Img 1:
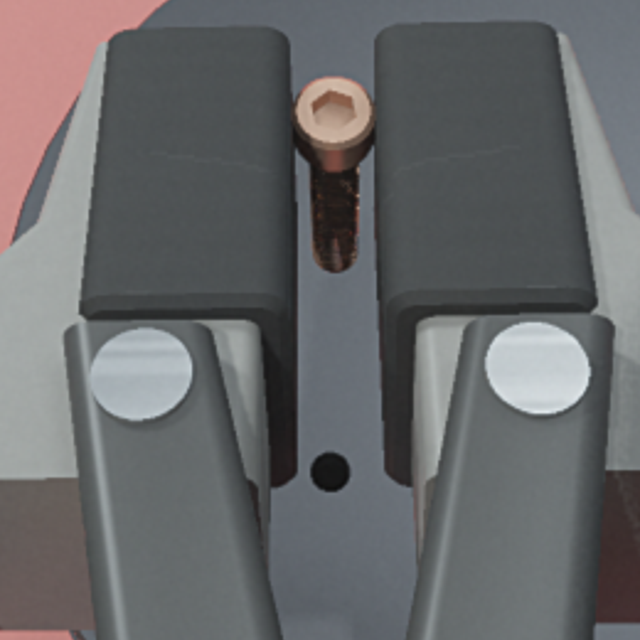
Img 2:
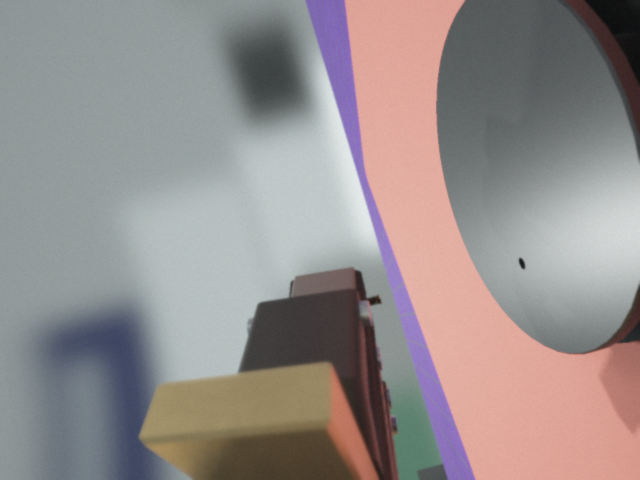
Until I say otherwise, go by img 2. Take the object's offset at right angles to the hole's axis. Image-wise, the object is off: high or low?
High
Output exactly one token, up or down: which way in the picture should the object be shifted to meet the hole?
down
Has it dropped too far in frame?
No
